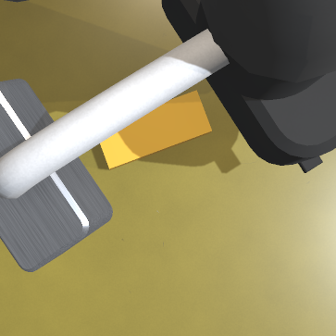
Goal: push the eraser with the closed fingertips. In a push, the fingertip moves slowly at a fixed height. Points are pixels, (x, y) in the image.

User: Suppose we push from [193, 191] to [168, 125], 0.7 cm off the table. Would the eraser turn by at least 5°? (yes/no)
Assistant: yes
